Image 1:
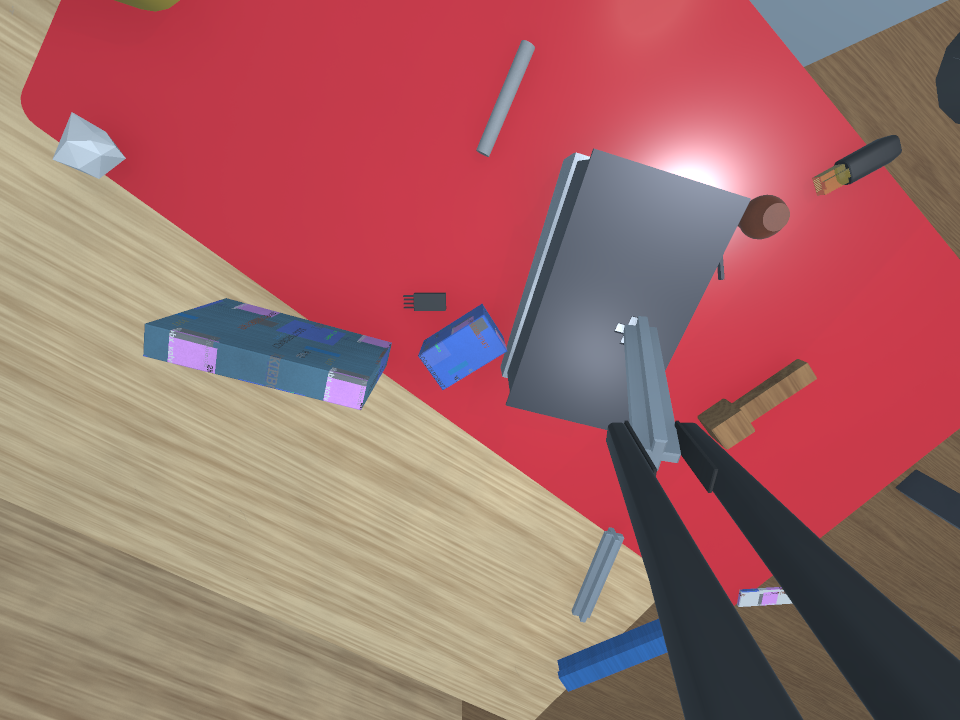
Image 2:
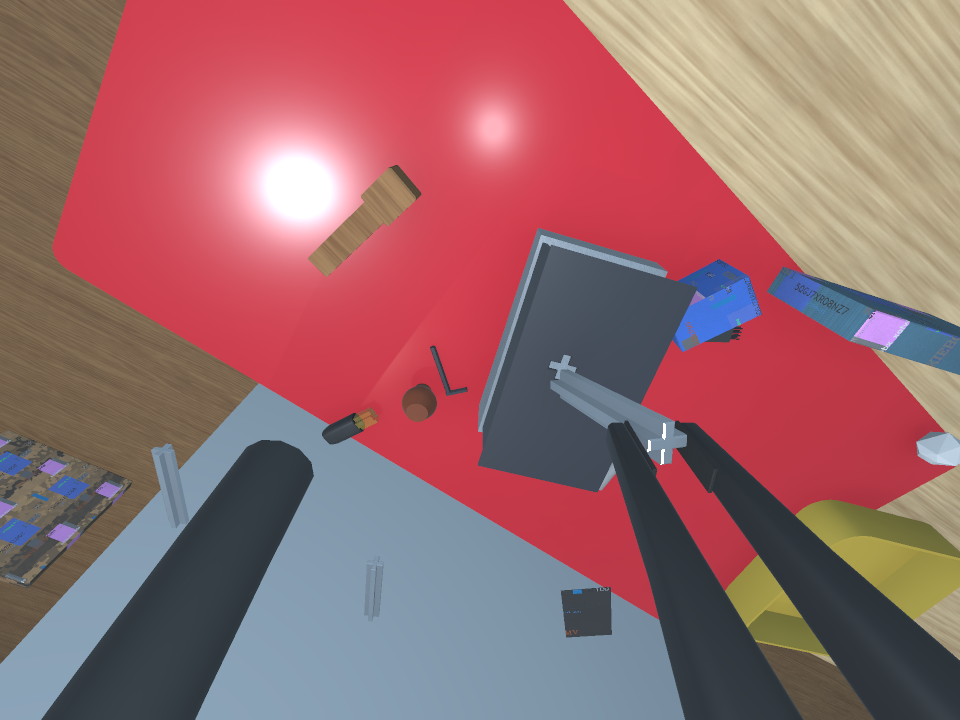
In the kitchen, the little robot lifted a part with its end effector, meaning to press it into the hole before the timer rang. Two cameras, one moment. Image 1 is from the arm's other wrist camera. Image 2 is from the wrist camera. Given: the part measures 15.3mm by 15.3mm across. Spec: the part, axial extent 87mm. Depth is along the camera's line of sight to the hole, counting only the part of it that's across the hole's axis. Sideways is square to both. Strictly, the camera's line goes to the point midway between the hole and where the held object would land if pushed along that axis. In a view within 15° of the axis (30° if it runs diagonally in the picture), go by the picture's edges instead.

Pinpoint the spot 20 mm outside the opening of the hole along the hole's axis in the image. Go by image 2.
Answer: (570, 384)
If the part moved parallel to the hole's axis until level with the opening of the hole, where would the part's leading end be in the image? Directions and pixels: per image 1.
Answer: (633, 323)
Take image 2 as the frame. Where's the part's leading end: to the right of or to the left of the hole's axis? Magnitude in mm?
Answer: Left, 3 mm
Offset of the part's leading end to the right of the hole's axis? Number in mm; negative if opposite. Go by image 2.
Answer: -3
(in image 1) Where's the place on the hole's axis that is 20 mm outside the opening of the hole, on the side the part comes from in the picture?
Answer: (643, 344)
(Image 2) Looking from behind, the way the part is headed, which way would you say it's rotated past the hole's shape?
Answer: Counterclockwise.
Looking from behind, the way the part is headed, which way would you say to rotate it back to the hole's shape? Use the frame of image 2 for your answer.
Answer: Clockwise.
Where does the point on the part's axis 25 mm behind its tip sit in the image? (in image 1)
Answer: (643, 356)
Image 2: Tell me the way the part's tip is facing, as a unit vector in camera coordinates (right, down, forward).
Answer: [-0.23, -0.20, 0.95]
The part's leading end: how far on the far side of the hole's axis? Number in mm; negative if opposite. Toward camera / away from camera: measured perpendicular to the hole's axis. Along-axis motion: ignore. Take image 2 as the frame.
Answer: 4
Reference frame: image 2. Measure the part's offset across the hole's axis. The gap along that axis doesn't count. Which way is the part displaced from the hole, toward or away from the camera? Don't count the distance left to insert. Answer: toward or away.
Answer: away
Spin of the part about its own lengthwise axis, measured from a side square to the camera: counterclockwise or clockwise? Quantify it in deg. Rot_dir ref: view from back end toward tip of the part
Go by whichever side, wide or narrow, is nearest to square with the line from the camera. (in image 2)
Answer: Counterclockwise, 32°
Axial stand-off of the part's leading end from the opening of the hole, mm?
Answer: 9 mm
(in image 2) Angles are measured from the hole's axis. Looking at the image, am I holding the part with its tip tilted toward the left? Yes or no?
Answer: Yes
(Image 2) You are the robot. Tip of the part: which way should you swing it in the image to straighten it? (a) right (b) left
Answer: a
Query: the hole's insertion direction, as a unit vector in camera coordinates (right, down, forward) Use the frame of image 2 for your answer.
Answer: [0.00, -0.40, 0.91]
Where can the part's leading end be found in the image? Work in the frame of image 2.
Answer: (563, 383)
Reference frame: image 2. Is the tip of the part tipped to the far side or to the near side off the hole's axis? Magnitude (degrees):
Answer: Far side, 6°
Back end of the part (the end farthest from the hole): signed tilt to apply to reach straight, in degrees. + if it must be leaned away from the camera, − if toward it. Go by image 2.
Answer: 6°
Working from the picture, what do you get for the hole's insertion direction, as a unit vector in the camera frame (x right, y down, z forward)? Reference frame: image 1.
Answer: [0.00, -0.40, 0.91]
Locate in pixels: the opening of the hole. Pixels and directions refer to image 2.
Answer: (563, 368)
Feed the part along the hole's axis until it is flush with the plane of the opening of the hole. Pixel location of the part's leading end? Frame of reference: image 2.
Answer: (560, 375)
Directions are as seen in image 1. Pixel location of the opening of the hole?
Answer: (630, 331)
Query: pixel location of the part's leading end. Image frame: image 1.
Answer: (639, 329)
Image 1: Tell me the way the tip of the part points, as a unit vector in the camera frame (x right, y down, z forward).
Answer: [0.23, -0.57, 0.79]
